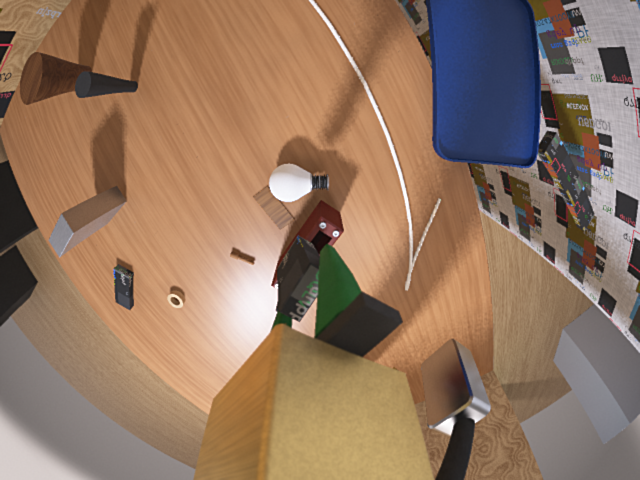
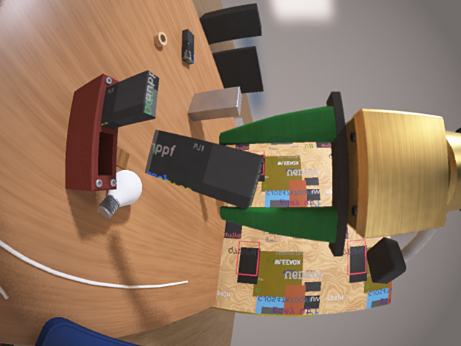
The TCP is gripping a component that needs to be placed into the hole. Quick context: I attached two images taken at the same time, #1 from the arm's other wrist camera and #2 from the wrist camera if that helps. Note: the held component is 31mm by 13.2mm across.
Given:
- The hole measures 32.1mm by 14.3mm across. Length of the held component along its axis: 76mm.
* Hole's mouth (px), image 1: (315, 247)
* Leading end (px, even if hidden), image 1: (294, 256)
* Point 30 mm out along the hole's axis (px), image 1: (315, 264)
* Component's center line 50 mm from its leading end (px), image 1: (300, 277)
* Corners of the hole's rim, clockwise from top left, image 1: (319, 229), (332, 238), (312, 263), (299, 256)
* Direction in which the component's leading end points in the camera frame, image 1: [-0.16, -0.20, 0.97]
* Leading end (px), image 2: (154, 151)
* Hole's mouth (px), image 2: (105, 154)
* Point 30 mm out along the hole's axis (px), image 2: (131, 150)
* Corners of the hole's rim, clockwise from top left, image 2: (99, 131), (113, 134), (112, 175), (97, 175)
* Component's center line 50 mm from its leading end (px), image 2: (216, 170)
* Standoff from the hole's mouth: 34.6 mm
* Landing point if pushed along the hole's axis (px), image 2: (123, 155)
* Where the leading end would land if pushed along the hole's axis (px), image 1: (297, 237)
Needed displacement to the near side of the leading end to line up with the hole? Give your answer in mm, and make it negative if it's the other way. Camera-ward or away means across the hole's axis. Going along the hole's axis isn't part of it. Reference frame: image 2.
18.8
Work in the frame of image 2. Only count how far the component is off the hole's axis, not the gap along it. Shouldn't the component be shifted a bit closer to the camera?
Yes
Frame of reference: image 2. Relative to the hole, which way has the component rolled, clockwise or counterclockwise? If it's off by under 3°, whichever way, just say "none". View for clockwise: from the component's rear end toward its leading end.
none
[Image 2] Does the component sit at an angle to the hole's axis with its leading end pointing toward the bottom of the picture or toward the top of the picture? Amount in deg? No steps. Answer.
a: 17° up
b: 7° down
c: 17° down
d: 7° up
a
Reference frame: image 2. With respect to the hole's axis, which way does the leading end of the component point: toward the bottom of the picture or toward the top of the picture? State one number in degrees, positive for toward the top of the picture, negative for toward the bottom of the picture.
17
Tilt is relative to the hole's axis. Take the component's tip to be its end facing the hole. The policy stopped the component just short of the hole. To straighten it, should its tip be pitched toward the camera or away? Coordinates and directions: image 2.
Its tip should be pitched toward the camera.
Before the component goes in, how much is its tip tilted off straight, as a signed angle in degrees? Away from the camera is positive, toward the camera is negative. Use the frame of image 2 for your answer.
+3°
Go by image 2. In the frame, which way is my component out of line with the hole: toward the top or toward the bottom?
bottom
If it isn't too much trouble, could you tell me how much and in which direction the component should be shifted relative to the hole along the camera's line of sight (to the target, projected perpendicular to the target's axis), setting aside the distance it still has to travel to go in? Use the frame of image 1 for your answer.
8.2 mm away from the camera
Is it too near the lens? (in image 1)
Yes
